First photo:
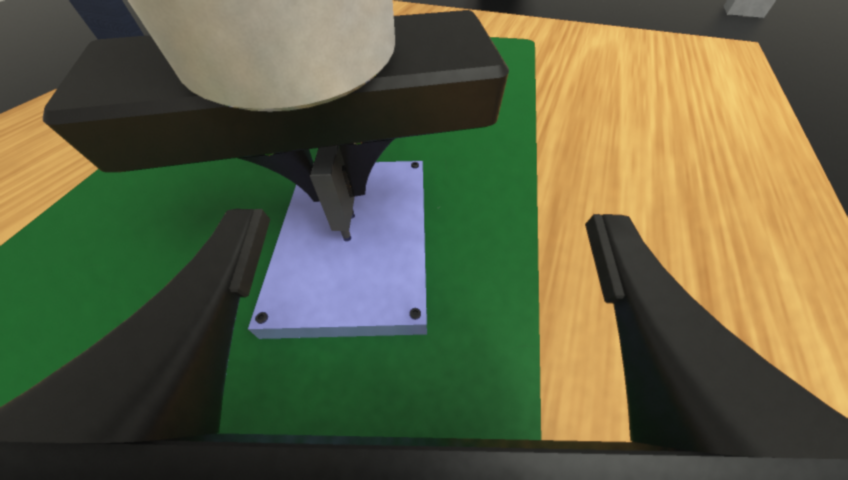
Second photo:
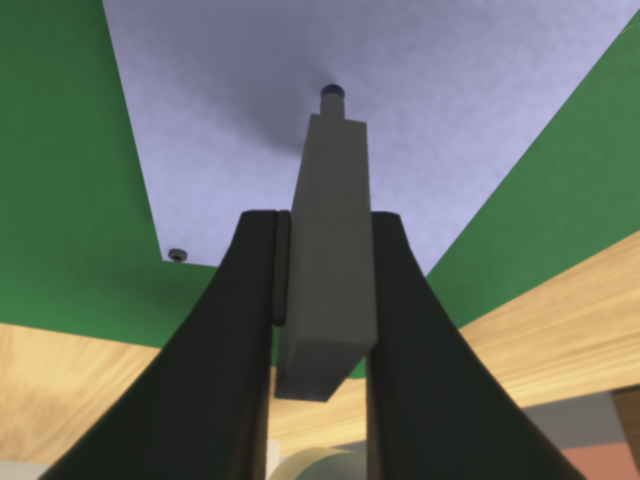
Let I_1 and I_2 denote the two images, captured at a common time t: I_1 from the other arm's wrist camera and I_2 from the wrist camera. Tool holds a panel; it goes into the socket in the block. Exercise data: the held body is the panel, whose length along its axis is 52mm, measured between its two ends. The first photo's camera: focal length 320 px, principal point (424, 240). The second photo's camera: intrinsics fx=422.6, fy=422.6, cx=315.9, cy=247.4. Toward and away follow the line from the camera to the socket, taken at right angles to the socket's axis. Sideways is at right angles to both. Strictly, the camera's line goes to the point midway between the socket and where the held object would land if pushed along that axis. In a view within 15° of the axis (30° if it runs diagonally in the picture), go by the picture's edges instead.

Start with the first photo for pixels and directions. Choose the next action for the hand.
It's lined up and straight, so push it straight in.
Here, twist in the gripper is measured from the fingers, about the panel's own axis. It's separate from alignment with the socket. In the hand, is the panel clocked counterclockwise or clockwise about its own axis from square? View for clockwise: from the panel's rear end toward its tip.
clockwise
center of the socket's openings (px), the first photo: (349, 226)
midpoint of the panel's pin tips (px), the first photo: (348, 224)
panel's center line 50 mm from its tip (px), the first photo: (327, 158)
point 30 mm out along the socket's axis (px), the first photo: (338, 191)
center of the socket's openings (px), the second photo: (324, 129)
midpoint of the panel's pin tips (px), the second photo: (323, 136)
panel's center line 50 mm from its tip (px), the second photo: (316, 361)
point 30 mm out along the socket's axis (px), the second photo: (320, 241)
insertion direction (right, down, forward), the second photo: [0.03, -0.83, 0.56]
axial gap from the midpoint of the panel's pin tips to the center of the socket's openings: 2.1 mm
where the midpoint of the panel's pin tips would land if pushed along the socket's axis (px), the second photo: (324, 129)
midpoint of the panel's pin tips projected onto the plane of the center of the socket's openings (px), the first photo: (349, 226)
